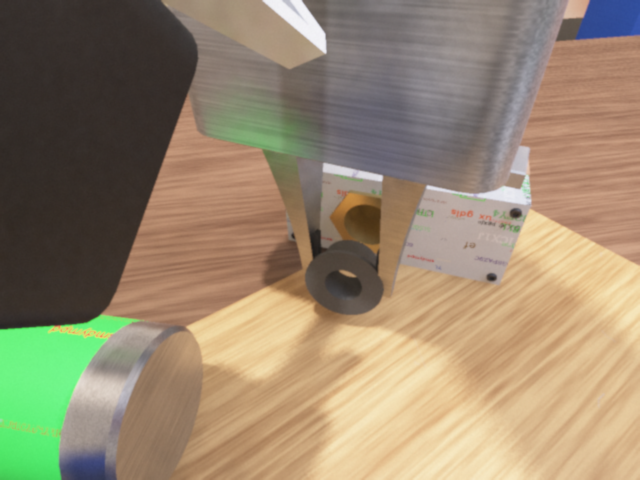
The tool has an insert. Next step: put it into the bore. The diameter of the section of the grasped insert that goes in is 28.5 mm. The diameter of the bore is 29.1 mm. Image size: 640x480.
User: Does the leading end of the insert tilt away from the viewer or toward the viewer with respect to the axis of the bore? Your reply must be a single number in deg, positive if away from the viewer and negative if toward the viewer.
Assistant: 7

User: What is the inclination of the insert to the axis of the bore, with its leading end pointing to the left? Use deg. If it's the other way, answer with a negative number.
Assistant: 2

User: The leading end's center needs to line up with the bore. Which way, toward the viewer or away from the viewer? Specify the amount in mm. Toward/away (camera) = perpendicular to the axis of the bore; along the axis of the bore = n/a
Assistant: 1.7 mm away

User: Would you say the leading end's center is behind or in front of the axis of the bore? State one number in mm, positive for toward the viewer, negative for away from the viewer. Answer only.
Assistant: 1.7

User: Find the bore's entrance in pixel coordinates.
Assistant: (367, 225)

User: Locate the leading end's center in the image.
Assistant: (351, 262)

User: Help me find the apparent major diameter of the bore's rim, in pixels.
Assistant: 50

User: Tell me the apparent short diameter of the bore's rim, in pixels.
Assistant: 38

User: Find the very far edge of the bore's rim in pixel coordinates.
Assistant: (360, 242)

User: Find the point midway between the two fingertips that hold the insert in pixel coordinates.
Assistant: (346, 281)

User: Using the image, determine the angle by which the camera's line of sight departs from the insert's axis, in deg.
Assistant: 39

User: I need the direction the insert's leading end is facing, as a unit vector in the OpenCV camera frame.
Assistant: [0.27, -0.55, 0.79]

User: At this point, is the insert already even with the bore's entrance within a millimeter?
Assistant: no

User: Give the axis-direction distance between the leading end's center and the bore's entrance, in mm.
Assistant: 35.0

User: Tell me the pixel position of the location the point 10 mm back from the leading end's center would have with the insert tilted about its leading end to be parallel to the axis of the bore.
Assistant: (345, 276)

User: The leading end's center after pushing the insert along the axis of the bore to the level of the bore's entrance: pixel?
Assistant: (367, 222)
